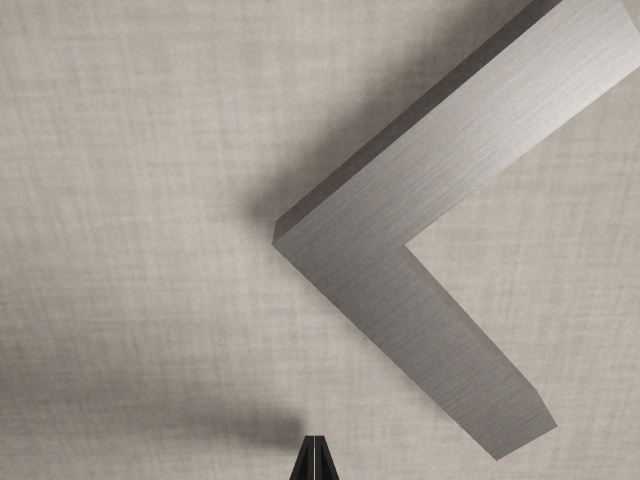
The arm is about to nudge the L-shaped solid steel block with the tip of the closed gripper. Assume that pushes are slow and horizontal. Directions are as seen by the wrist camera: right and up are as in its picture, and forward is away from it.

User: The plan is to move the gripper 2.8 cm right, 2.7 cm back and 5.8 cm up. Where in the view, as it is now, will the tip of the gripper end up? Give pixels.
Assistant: (433, 258)

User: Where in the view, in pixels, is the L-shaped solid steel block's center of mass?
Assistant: (441, 253)

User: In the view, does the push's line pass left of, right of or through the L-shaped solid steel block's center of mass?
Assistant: Through it

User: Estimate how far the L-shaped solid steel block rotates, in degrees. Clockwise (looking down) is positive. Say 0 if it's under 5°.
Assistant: 0

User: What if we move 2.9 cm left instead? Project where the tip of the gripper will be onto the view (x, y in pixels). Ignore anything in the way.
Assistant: (213, 455)
